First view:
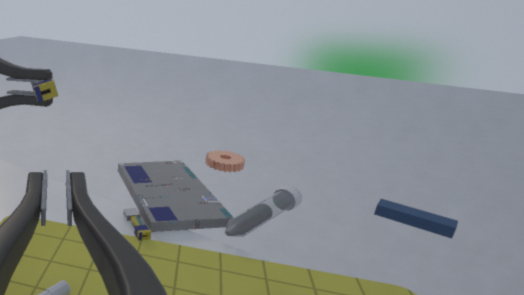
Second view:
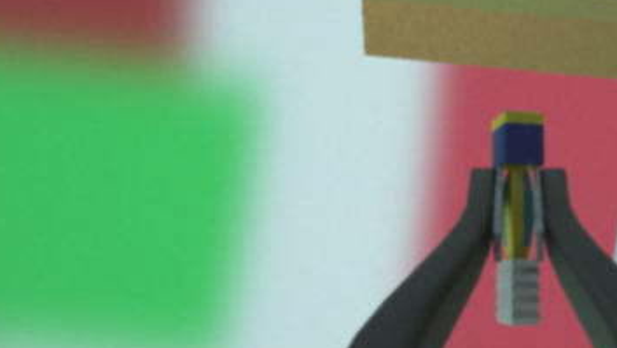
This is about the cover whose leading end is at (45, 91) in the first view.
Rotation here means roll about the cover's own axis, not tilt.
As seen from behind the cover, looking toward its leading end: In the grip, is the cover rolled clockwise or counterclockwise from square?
clockwise
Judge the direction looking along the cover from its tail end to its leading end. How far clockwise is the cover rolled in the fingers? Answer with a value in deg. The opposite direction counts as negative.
16
